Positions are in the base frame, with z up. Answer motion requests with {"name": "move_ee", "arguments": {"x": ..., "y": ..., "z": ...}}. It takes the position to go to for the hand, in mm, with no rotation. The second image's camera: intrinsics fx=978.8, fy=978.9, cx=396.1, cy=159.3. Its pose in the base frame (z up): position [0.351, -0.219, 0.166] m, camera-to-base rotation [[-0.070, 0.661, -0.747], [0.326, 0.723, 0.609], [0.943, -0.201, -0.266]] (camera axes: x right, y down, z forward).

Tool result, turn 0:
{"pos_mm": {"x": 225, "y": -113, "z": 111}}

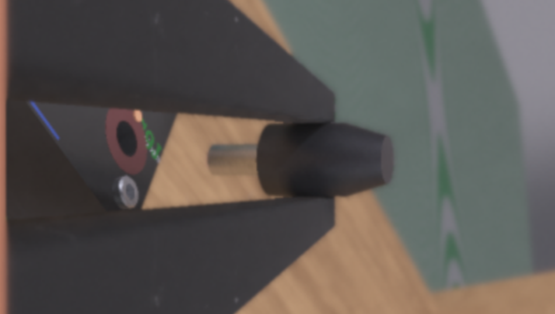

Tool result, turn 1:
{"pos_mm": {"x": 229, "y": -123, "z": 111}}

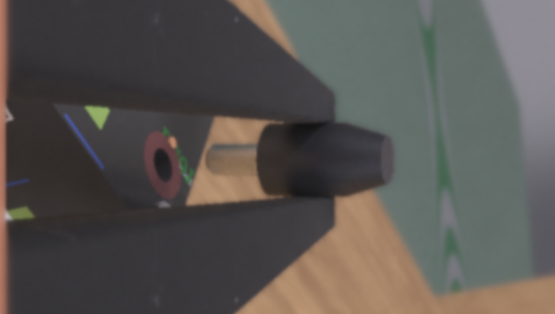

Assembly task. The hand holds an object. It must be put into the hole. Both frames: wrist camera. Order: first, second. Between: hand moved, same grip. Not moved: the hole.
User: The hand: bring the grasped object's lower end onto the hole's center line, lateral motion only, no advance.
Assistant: {"name": "move_ee", "arguments": {"x": 229, "y": -124, "z": 111}}

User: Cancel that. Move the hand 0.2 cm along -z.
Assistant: {"name": "move_ee", "arguments": {"x": 229, "y": -123, "z": 109}}
